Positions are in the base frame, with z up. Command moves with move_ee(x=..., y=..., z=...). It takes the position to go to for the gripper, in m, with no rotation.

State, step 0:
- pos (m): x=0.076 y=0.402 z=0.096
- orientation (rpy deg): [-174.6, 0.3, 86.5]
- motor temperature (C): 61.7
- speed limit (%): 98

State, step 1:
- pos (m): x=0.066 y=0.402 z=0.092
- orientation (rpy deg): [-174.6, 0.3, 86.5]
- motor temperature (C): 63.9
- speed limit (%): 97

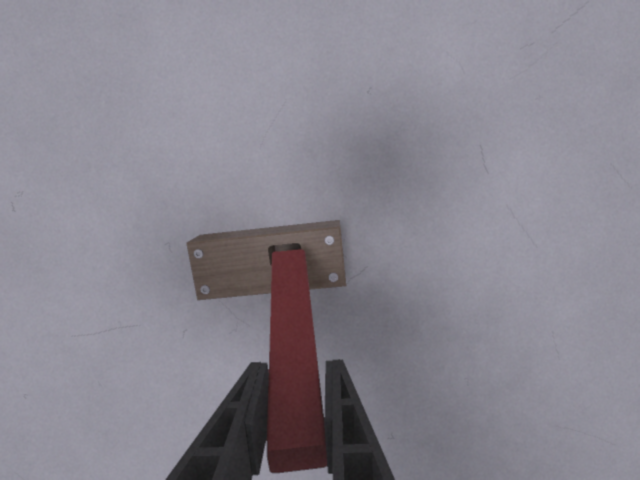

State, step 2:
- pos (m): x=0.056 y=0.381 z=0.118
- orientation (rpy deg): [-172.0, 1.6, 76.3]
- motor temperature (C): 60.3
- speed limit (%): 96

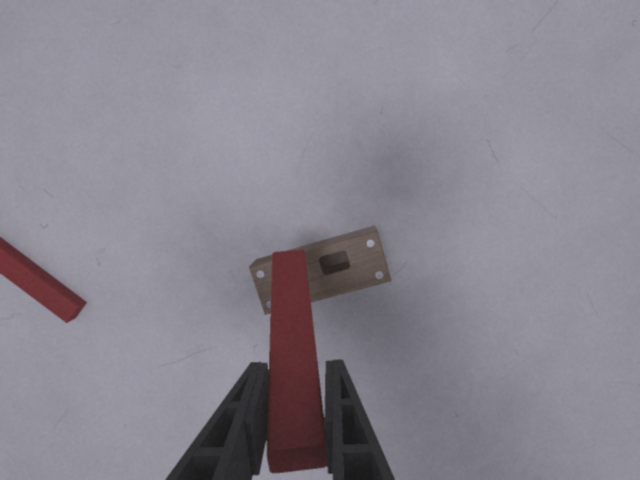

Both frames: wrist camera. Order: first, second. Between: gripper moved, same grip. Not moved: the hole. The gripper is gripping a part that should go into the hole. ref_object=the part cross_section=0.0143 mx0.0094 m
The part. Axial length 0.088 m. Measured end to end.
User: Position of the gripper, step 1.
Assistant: x=0.066 y=0.402 z=0.092
